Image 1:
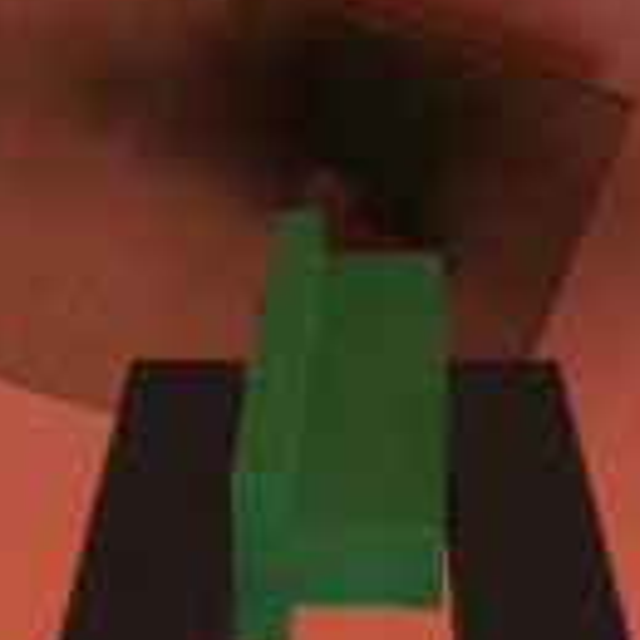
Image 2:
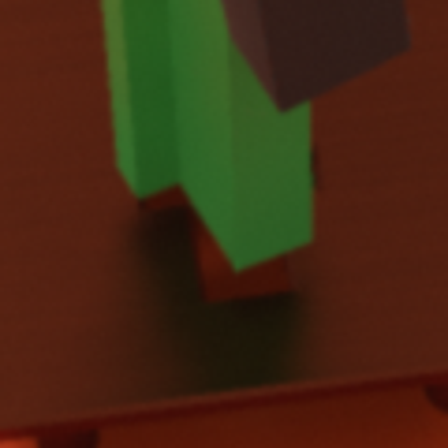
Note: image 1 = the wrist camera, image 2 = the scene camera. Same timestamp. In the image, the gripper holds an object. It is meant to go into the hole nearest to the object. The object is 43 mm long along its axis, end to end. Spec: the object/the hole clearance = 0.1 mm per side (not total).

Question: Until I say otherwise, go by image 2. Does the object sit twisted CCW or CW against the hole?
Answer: It sits twisted 18° CCW.
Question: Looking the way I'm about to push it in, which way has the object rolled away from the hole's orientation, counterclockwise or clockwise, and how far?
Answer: Counterclockwise, 18°.
